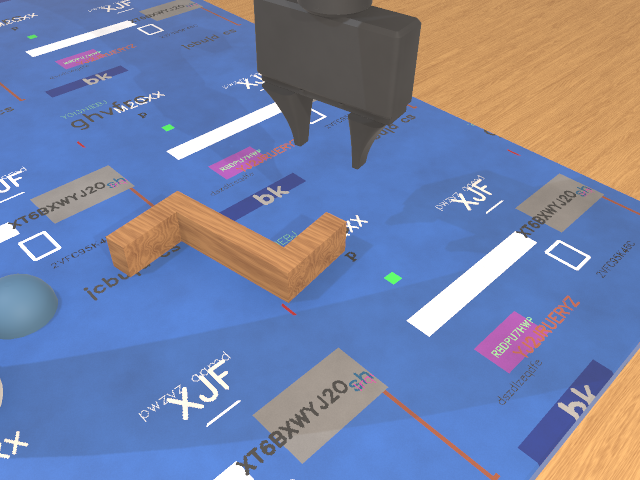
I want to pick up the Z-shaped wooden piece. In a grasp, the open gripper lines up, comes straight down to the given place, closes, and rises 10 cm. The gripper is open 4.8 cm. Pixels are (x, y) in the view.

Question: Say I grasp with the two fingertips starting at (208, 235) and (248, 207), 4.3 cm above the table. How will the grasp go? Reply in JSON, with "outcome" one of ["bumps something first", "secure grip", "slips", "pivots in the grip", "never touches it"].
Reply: {"outcome": "never touches it"}
